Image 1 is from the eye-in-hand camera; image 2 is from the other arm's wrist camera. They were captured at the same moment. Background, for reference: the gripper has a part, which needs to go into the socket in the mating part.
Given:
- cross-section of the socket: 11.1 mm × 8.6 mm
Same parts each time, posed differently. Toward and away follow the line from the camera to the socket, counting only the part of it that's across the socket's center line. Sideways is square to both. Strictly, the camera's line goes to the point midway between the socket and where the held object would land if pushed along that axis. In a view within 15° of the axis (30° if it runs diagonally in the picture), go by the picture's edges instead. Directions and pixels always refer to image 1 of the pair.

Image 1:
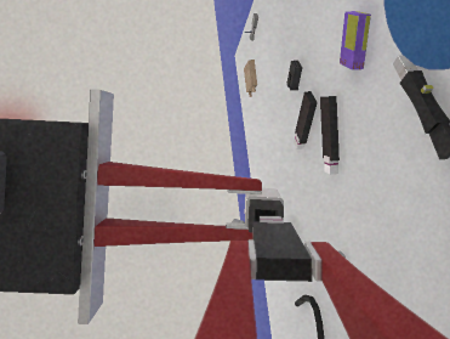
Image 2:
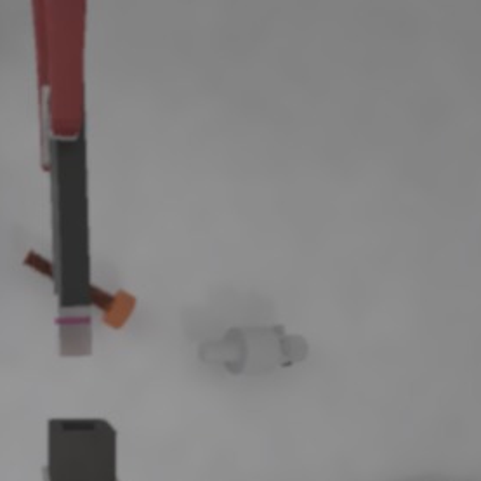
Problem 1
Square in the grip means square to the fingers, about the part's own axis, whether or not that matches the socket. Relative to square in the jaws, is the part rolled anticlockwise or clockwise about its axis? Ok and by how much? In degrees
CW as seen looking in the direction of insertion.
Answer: 0.0 degrees

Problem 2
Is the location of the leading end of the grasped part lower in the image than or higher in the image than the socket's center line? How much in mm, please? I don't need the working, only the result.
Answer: 1.6 mm higher

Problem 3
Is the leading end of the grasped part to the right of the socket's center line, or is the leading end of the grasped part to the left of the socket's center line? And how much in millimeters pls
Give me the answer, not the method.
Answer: 0.6 mm right

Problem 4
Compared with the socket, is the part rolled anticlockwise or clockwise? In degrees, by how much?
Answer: 2.4 degrees anticlockwise

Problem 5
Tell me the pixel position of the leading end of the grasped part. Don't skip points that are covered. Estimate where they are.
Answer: (270, 224)

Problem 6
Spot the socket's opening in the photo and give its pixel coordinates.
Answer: (266, 219)

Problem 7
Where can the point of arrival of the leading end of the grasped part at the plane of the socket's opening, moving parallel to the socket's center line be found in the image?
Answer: (267, 215)

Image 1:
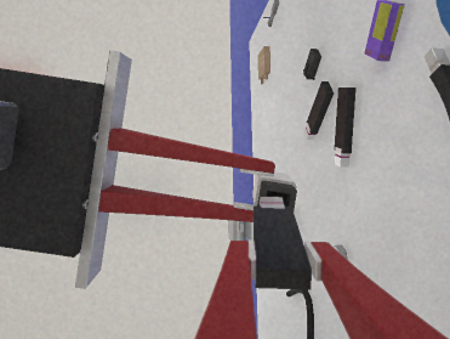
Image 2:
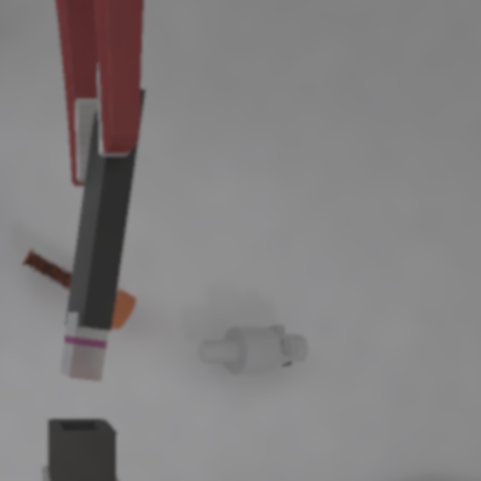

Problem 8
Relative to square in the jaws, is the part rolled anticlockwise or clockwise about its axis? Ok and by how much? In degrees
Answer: 0.1 degrees anticlockwise

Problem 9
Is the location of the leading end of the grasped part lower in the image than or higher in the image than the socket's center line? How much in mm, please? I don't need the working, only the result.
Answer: 1.2 mm higher

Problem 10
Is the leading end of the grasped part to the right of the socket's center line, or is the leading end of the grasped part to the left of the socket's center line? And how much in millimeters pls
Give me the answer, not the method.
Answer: 4.2 mm left

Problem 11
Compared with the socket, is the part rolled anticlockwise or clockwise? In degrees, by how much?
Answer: 8.3 degrees anticlockwise

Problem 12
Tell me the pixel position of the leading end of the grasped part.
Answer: (270, 204)

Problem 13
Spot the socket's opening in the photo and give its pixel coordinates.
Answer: (277, 201)

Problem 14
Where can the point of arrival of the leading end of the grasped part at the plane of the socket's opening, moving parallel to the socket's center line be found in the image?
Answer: (268, 198)

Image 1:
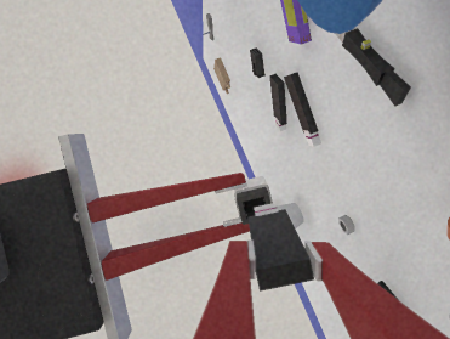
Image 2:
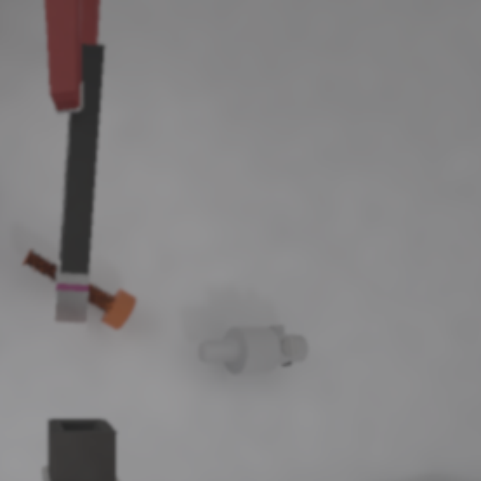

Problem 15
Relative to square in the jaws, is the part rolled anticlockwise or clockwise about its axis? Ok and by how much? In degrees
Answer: 12.7 degrees anticlockwise

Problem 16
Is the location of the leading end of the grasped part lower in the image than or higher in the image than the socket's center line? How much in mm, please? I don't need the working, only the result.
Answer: 3.3 mm higher

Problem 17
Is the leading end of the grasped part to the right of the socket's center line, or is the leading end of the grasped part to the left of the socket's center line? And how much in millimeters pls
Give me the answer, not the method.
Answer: 3.8 mm right

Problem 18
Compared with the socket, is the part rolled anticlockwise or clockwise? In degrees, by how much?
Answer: 1.5 degrees clockwise

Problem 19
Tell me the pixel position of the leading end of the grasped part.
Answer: (265, 212)

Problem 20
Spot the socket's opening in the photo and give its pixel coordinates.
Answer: (255, 207)

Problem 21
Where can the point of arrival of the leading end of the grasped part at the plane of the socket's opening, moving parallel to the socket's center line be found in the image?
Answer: (262, 201)

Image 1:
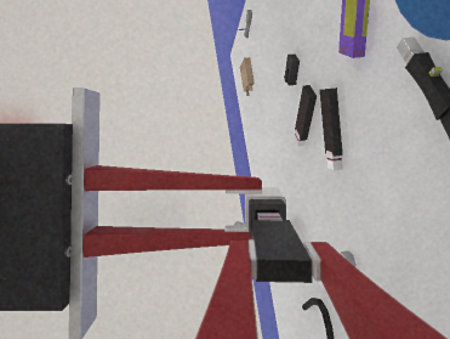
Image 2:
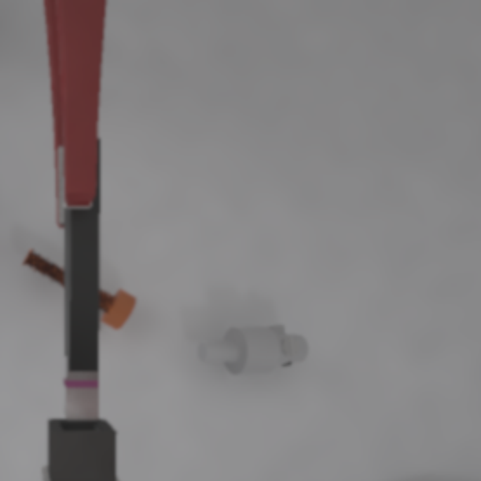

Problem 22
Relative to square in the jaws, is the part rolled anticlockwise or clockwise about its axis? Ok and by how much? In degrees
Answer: 0.0 degrees

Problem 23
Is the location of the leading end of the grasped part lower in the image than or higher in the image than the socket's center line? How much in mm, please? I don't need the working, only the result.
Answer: 0.0 mm

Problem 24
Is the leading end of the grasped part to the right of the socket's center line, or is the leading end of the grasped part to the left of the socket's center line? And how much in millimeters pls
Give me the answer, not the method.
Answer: 0.0 mm

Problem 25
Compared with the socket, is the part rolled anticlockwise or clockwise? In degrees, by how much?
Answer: 0.0 degrees

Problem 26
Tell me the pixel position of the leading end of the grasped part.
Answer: (268, 220)

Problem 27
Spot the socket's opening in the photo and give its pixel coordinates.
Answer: (267, 219)

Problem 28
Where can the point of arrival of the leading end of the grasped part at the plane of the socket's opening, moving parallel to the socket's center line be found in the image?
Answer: (267, 219)

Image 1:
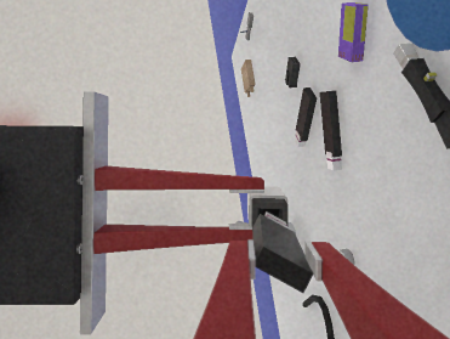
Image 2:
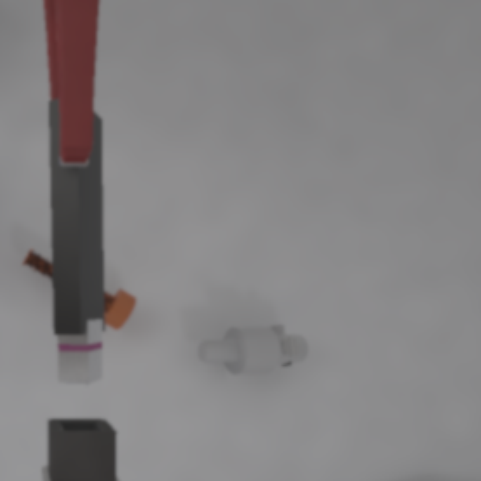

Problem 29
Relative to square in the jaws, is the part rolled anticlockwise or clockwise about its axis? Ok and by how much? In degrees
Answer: 26.9 degrees clockwise

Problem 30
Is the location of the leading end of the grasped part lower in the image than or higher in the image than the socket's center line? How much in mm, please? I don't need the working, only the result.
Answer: 0.2 mm lower

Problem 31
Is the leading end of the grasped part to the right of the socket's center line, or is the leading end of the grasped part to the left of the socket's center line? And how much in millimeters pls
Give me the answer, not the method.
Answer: 0.0 mm

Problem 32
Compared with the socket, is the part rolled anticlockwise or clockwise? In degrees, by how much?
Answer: 26.9 degrees clockwise

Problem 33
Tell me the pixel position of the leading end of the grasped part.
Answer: (272, 223)

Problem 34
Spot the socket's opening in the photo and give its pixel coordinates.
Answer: (270, 217)

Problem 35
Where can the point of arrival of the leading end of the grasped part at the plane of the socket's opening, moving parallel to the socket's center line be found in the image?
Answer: (270, 218)

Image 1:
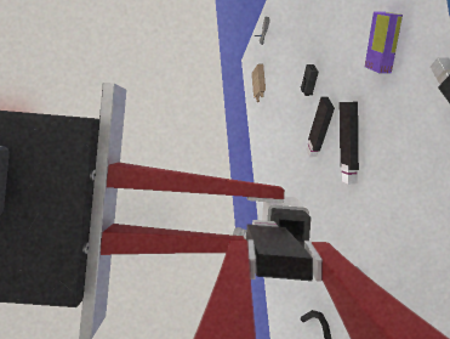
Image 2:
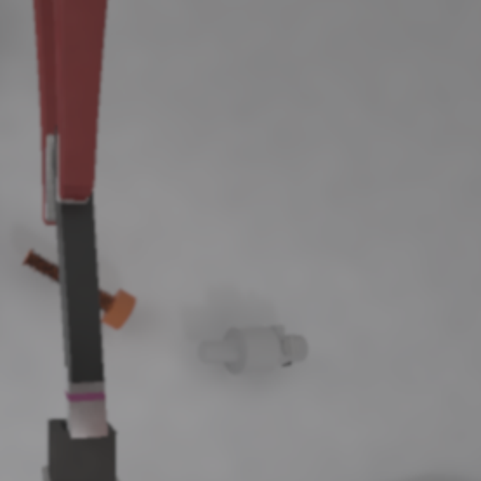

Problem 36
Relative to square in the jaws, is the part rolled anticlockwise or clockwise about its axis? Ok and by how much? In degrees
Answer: 4.3 degrees clockwise

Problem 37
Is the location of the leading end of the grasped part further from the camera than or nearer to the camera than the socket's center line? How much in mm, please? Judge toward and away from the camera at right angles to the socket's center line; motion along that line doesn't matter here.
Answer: 6.2 mm nearer

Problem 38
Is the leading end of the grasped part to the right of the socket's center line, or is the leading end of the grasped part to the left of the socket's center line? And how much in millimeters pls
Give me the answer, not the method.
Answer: 11.6 mm left

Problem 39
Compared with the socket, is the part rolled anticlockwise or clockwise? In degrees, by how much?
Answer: 0.2 degrees clockwise

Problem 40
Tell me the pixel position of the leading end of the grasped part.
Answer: (262, 228)

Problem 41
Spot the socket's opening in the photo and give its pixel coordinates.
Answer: (291, 230)

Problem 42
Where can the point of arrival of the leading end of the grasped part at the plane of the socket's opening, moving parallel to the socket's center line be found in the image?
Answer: (262, 228)
